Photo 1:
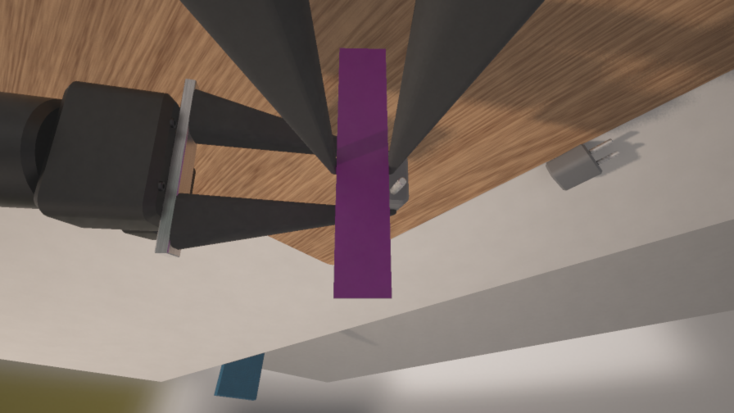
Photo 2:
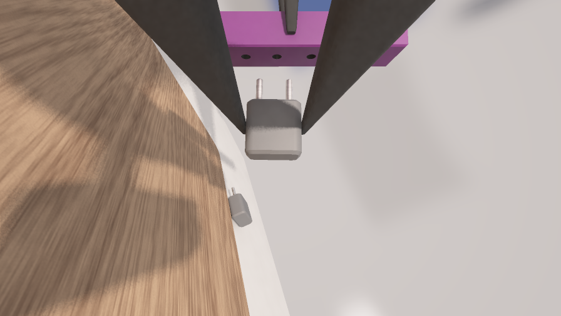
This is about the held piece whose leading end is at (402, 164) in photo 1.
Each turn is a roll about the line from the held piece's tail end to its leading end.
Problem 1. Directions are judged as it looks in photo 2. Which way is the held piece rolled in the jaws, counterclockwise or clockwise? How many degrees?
0°
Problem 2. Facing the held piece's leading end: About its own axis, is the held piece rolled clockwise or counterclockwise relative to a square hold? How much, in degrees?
0°
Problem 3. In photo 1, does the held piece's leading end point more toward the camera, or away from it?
toward
